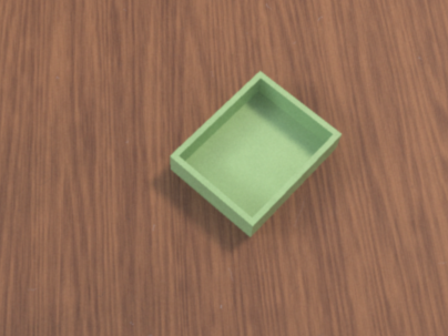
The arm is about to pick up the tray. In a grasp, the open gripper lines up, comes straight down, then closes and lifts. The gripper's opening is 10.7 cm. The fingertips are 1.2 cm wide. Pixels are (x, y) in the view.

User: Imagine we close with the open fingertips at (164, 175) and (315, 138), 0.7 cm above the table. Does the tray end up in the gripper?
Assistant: No
